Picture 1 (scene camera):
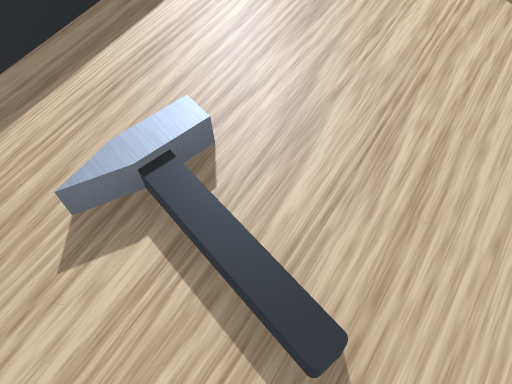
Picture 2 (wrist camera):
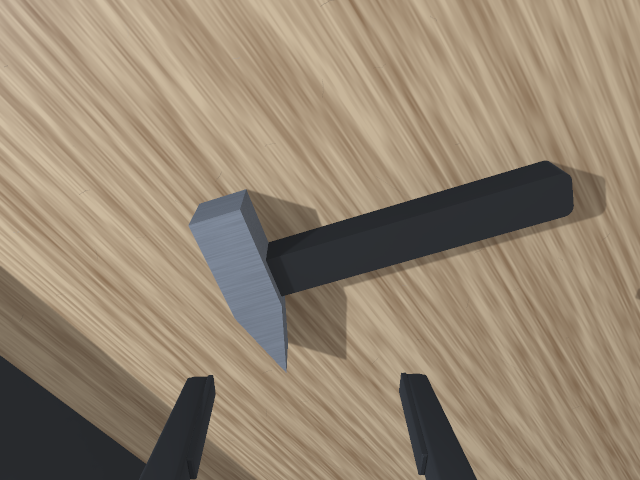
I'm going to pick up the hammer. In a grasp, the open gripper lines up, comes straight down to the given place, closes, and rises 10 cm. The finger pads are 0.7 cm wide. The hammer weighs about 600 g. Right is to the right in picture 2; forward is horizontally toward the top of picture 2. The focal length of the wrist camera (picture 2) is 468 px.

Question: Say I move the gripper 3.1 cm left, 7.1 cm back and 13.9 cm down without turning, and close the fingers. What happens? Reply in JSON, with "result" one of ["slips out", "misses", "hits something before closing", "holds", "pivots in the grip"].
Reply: {"result": "holds"}

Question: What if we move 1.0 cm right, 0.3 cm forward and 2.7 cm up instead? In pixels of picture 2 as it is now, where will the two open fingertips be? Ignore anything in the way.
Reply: [239, 463] and [469, 459]
